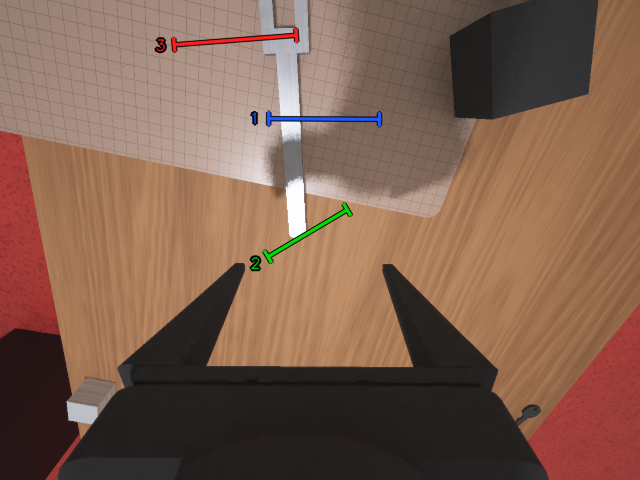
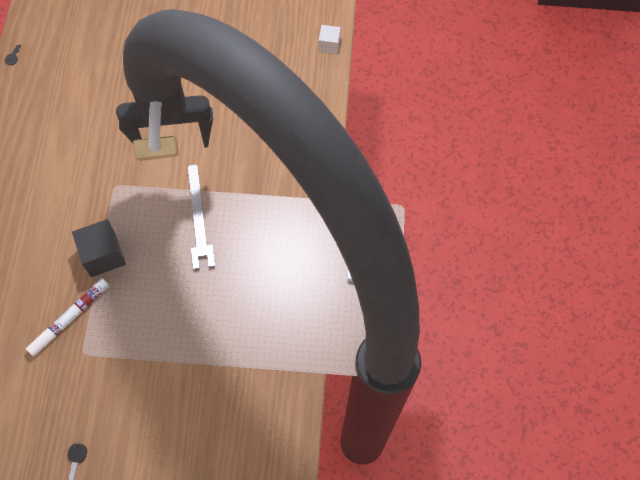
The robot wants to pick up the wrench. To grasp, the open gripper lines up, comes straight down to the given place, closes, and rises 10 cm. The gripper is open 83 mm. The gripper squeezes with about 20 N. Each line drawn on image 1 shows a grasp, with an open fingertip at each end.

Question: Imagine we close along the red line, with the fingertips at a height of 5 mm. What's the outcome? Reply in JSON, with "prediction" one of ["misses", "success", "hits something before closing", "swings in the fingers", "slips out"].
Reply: {"prediction": "hits something before closing"}
